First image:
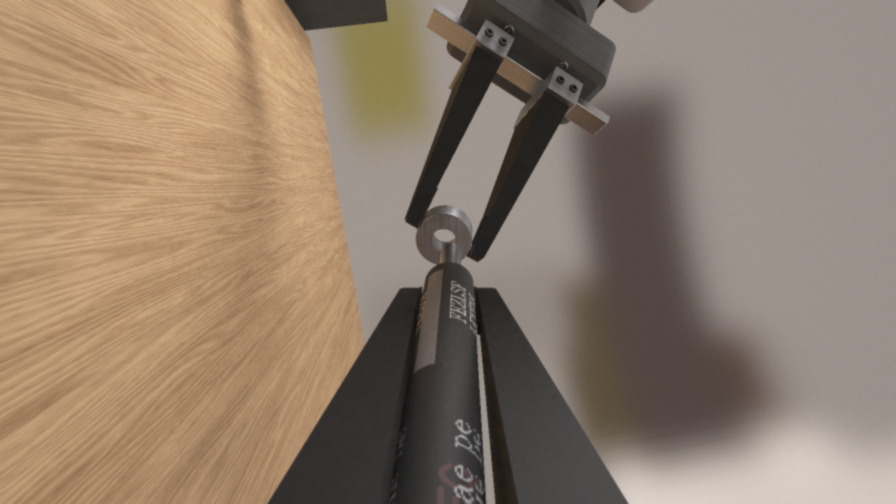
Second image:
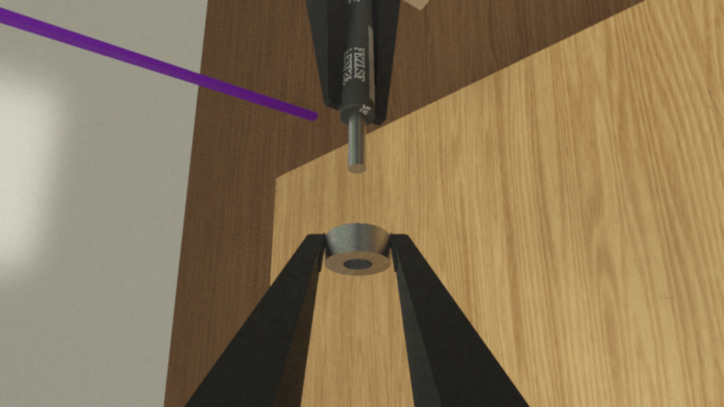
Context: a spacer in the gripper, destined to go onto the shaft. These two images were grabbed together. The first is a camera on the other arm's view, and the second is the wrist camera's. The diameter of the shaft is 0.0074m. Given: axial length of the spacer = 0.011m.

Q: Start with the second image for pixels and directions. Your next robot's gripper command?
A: Tilt the spacer's rear end 4.1° away from the camera, pivoting on its leading end. Move the spacer 6.7 mm toward the camera. Then slide it straight on.
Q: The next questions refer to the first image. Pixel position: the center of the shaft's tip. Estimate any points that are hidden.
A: [450, 252]
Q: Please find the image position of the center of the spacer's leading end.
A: [443, 240]
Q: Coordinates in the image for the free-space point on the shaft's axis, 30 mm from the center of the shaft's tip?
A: [452, 225]
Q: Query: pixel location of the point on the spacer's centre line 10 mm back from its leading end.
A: [445, 231]
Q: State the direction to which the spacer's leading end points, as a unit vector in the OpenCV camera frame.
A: [-0.06, 0.43, -0.90]
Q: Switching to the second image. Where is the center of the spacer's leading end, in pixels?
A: [357, 237]
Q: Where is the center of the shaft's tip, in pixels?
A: [357, 168]
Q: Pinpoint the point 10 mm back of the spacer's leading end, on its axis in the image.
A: [357, 262]
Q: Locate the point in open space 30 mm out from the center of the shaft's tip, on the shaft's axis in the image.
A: [356, 239]
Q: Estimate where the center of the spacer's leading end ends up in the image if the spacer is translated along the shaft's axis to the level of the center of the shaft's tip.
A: [357, 177]
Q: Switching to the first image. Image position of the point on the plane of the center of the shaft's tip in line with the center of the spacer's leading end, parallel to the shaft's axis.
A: [441, 265]
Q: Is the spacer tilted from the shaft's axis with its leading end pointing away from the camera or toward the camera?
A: Away
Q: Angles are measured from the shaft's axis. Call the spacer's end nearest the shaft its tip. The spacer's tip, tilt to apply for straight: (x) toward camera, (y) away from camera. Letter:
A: x
